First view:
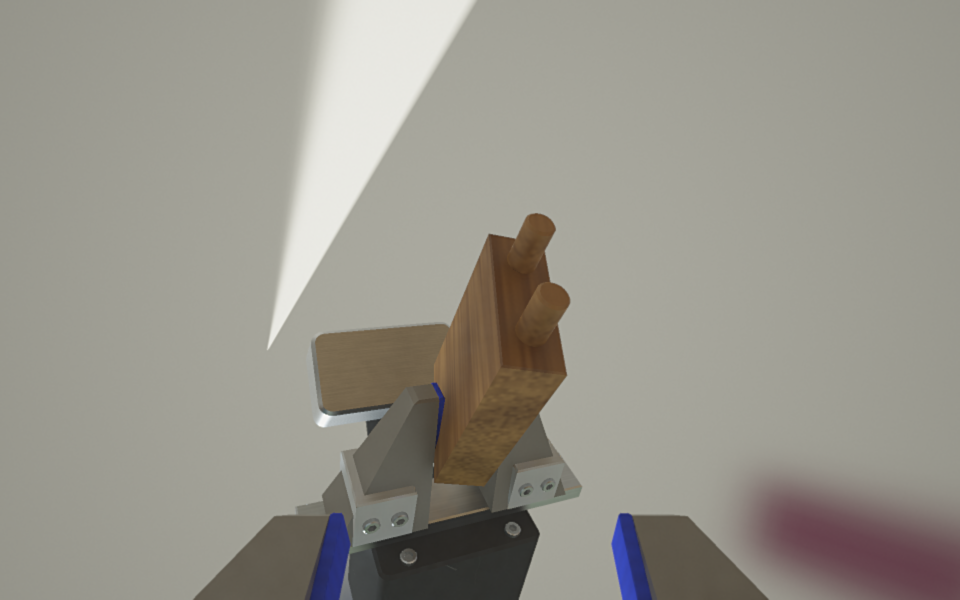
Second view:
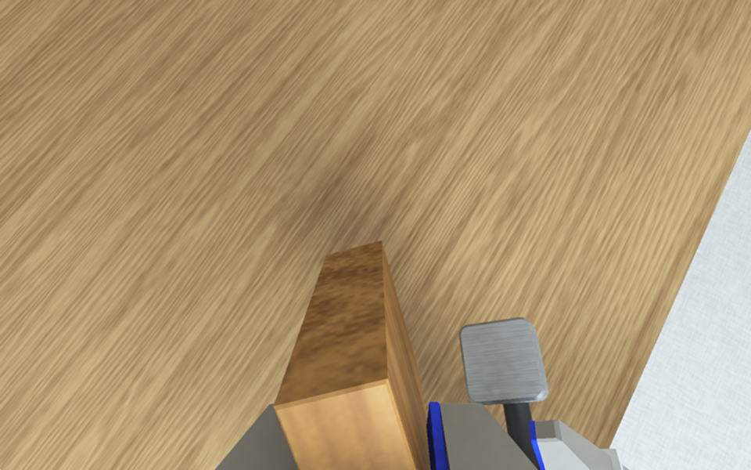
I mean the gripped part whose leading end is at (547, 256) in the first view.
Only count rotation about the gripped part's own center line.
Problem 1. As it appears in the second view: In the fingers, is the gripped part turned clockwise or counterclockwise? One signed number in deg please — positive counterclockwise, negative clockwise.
+15
